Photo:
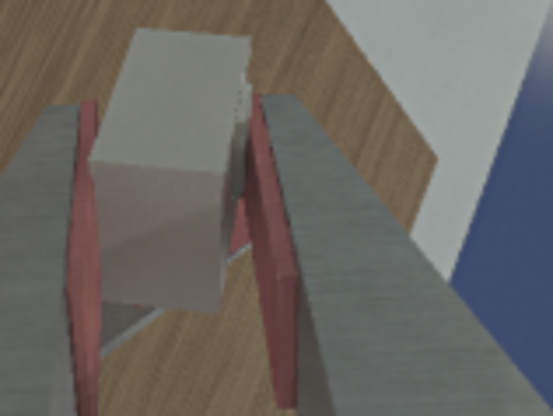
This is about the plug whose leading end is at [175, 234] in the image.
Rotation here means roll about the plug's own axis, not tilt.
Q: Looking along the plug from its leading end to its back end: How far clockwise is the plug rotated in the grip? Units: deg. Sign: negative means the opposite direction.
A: -11
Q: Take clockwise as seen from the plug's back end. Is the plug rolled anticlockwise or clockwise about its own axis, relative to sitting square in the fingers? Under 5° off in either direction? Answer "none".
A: clockwise
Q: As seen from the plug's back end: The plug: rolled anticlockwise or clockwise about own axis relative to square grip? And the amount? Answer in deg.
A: clockwise, 11°
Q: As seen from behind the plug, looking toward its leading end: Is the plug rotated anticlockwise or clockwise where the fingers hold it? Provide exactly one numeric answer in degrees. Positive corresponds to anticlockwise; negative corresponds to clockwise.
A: -11
